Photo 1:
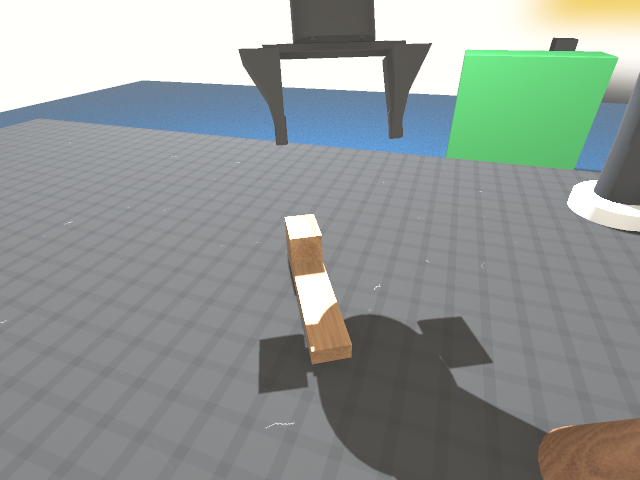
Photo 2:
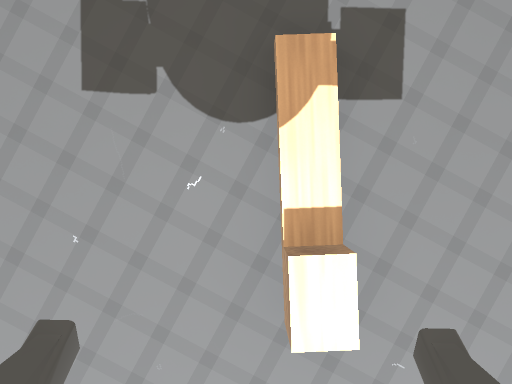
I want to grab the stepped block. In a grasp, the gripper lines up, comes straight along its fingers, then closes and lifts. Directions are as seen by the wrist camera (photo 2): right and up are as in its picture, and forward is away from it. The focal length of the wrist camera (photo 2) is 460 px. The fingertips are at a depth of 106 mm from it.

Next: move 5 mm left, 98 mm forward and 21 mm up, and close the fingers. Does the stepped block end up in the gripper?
No.
